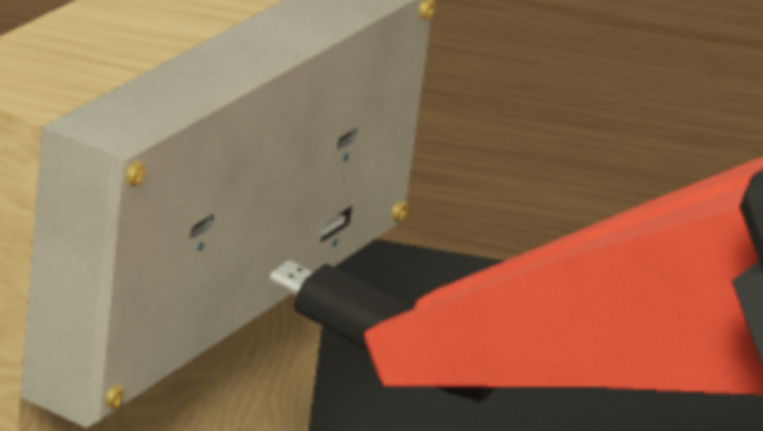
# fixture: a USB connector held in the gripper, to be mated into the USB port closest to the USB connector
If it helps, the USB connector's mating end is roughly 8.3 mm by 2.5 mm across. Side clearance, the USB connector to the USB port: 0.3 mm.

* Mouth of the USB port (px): (201, 226)
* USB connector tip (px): (279, 270)
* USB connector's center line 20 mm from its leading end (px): (368, 317)
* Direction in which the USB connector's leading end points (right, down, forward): [-0.77, -0.41, 0.48]
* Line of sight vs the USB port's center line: 63.1°
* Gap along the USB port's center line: 18 mm
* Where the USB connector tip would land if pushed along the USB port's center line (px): (202, 240)
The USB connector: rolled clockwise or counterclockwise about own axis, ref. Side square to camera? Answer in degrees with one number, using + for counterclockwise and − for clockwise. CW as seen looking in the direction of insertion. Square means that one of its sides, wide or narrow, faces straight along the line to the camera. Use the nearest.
31.4
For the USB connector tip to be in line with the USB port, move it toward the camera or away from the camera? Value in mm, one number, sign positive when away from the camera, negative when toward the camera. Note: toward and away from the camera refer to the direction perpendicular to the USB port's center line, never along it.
-2
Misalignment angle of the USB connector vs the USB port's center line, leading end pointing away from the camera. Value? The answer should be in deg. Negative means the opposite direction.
-7.9
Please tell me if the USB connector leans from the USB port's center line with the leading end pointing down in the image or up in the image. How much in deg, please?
Up, 6.0°
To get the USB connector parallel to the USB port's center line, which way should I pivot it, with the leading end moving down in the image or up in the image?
Down
